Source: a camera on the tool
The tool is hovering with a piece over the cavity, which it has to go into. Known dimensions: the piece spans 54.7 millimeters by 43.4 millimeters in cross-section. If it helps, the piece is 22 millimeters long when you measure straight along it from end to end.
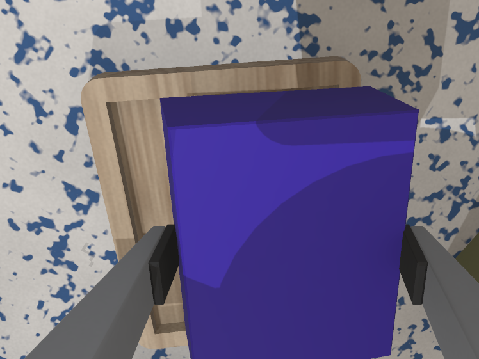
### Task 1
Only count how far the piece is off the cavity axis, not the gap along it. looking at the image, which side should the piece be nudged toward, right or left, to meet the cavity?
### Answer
left

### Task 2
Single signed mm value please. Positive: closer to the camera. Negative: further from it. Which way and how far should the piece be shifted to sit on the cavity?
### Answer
-4.8

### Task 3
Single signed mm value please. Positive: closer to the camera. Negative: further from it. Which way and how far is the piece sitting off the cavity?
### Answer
4.8

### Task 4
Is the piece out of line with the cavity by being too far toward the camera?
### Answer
Yes

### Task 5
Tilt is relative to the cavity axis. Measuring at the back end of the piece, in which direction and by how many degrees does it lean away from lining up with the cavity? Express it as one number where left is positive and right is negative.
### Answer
-7.9°

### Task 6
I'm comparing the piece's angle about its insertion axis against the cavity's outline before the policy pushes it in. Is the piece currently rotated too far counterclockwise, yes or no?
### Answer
No.

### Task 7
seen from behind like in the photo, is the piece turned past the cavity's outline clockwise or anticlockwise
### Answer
clockwise

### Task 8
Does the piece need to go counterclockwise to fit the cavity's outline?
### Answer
Yes
